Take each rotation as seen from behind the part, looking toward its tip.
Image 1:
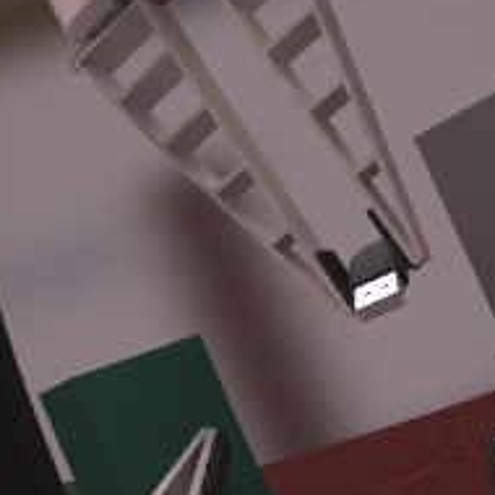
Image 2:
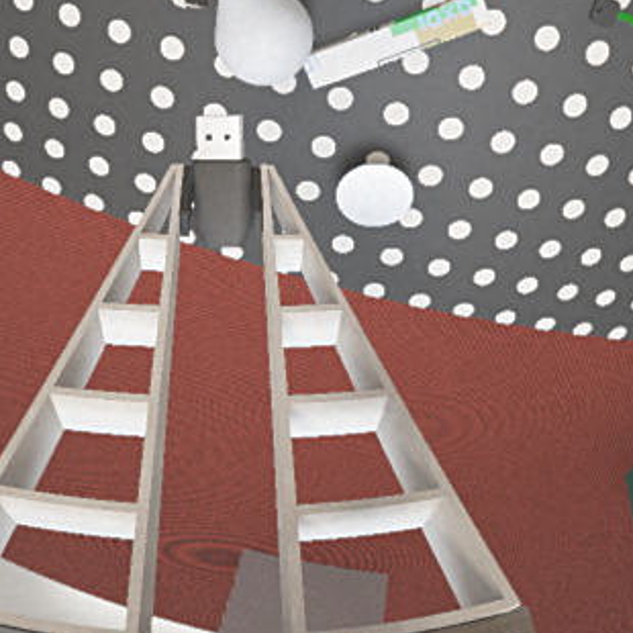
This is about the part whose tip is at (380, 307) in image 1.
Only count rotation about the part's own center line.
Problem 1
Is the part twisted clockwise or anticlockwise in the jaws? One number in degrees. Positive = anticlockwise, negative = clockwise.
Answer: 15
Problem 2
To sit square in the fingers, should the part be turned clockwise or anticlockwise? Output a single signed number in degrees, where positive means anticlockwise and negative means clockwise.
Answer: -15
